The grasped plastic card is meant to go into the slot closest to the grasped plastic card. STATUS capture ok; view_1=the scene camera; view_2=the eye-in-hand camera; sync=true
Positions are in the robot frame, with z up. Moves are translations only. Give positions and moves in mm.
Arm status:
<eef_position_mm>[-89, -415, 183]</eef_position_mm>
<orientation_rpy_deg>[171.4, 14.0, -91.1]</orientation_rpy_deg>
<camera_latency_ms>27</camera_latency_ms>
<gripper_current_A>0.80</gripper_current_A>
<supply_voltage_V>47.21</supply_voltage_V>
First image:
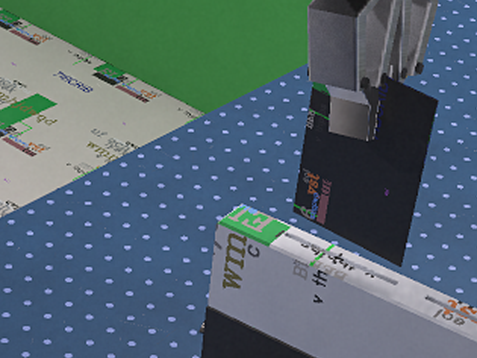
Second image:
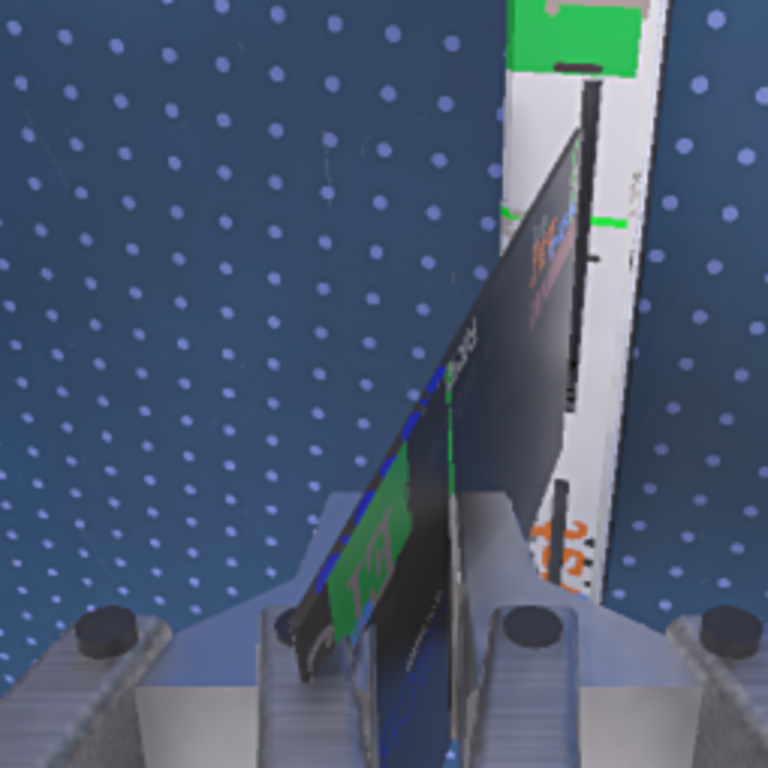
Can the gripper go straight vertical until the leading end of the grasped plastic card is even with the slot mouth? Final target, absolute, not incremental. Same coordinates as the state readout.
[-89, -415, 173]

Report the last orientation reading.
[171.4, 14.0, -91.1]

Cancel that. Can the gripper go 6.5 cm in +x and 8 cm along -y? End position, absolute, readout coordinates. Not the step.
[-24, -495, 183]
